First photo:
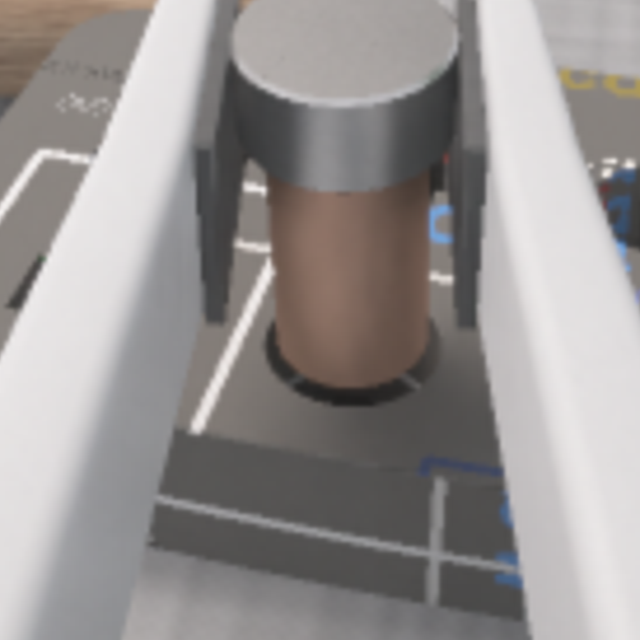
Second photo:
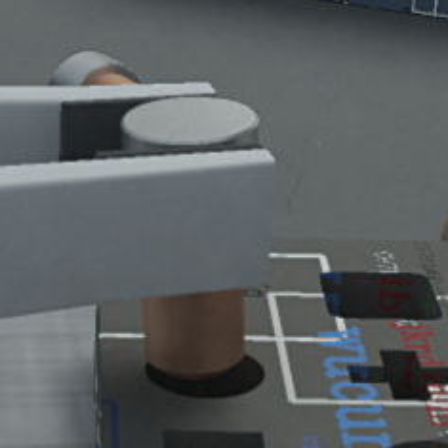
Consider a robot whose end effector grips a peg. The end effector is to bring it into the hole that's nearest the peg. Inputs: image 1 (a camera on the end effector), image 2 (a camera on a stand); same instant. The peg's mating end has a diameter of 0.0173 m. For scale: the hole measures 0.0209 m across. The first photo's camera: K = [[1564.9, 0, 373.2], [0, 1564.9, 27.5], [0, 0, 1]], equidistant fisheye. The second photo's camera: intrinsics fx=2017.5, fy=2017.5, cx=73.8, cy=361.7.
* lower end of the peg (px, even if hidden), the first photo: [353, 343]
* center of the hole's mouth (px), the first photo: [353, 344]
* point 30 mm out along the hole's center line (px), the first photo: [354, 136]
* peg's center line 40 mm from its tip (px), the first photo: [344, 65]
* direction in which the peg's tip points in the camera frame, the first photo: [0.01, 0.82, 0.58]
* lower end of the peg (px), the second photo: [194, 361]
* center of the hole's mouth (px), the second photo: [204, 370]
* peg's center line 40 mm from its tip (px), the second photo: [190, 142]
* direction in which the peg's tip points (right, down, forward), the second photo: [0.04, 0.90, 0.44]
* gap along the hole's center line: 1.9 mm
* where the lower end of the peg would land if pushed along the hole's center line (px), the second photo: [194, 371]
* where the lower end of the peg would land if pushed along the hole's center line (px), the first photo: [352, 355]
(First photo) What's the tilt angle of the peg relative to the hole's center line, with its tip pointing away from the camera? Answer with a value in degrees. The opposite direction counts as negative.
4
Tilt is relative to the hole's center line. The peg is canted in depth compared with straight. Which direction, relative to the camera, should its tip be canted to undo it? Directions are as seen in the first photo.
Toward the camera
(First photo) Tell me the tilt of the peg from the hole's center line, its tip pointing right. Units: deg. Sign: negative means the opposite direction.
1
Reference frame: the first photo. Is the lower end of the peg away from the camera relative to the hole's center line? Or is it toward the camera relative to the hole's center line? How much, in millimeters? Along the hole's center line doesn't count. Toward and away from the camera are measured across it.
toward, 1.9 mm
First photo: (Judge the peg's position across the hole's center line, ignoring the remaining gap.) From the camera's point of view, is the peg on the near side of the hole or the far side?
The near side.
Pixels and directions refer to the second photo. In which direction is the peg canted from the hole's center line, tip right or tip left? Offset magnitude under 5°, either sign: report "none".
none
